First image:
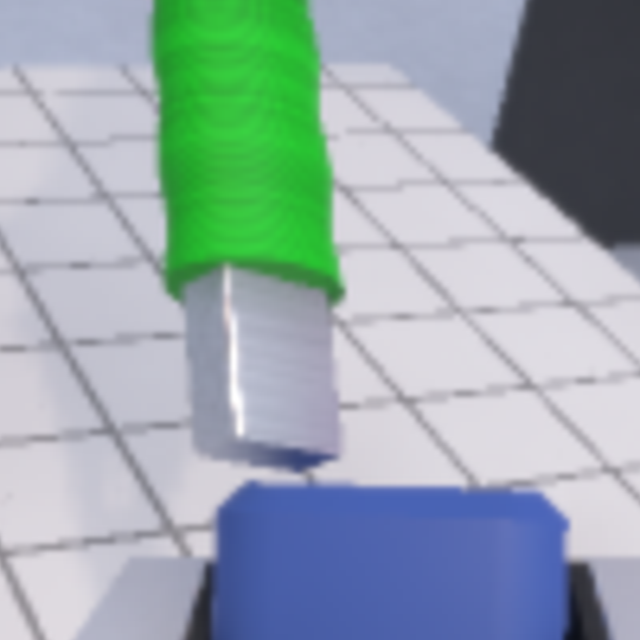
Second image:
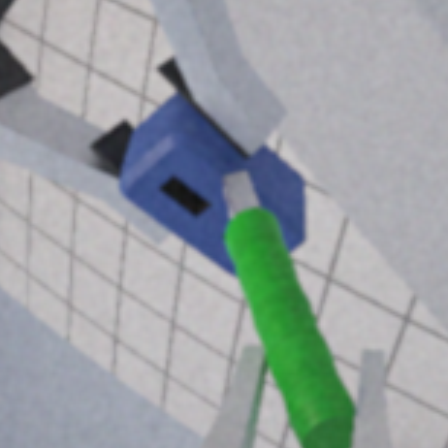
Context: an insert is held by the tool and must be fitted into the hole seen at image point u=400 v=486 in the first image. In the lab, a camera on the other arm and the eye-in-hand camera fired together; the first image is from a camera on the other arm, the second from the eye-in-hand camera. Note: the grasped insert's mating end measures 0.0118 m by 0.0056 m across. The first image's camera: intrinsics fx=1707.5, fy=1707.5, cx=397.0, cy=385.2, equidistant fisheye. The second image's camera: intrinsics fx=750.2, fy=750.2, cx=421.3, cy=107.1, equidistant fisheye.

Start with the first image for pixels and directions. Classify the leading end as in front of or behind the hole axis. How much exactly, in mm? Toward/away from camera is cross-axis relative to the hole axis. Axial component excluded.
Behind, 8 mm

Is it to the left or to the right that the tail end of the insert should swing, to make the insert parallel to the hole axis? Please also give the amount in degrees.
Right, 7°

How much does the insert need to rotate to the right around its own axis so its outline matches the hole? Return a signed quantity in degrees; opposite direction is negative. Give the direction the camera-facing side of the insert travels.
38

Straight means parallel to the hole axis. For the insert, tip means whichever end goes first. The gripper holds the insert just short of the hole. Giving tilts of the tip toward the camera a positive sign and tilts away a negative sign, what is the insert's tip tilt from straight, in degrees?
+15°

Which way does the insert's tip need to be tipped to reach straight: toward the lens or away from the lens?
Away from the lens, by 15°.

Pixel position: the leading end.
(270, 456)

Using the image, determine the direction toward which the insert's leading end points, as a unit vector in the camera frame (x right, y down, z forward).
[0.11, 0.95, -0.31]

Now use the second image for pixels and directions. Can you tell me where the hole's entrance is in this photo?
(185, 196)

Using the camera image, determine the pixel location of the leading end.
(237, 192)

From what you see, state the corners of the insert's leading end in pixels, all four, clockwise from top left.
(222, 176), (245, 170), (251, 206), (229, 212)

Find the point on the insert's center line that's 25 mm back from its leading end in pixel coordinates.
(266, 273)

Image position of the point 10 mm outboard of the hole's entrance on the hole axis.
(180, 225)

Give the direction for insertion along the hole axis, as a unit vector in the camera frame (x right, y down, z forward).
[-0.14, -0.54, 0.83]

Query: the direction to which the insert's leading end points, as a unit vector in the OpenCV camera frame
[-0.40, -0.57, 0.71]

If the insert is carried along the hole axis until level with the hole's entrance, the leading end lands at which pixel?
(237, 186)

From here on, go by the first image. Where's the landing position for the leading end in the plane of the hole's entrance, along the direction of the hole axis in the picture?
(269, 482)

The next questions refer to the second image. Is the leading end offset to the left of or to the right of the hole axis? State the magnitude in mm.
Right, 12 mm

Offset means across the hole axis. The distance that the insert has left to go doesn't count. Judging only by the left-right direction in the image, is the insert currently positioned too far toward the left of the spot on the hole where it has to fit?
No
